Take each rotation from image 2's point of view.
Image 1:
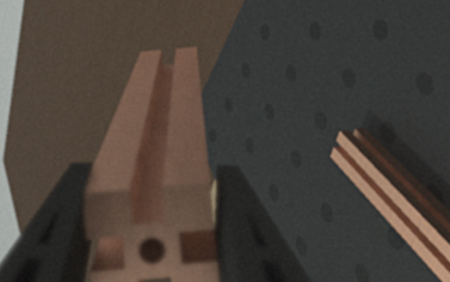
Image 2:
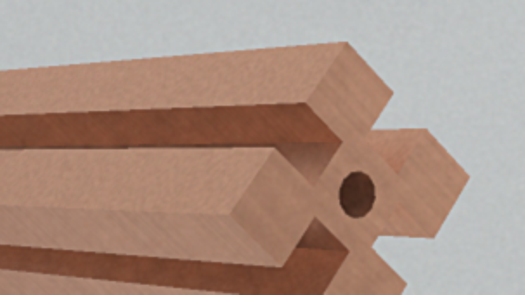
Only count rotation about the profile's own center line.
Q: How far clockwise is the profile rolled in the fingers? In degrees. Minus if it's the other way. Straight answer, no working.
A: 7
